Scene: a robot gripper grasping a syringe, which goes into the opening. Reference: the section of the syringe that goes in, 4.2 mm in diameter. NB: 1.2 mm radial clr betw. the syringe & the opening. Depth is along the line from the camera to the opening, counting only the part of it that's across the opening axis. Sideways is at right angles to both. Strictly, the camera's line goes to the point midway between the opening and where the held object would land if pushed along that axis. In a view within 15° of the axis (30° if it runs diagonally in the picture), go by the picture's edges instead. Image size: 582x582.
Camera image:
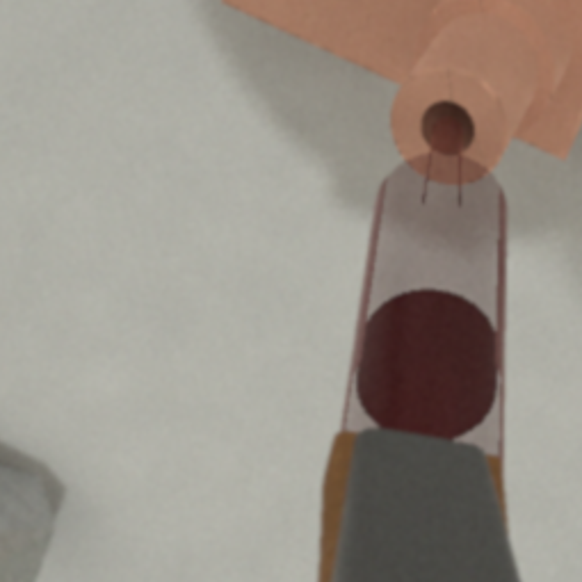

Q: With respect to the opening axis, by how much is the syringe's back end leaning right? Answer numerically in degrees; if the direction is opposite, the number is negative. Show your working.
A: Tip at (447, 130)
50 mm back along its center line: (425, 399)
If it were straight, that would be at (302, 368)
The difference has a component of 120.0 px right
At about 11.29 px/mm, that's 120.0 / 11.29 = 10.6 mm
Its back end leans asin(10.6 / 50) = 12° that way, so its tip points left
=> 12
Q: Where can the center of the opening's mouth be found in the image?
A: (447, 128)
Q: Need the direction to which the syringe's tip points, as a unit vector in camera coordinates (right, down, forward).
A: [0.07, -0.74, 0.67]
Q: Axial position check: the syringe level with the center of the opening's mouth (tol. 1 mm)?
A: Yes
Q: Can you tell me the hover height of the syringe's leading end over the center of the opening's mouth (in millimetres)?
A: 0.5 mm
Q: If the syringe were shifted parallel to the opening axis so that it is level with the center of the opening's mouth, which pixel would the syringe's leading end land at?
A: (448, 128)
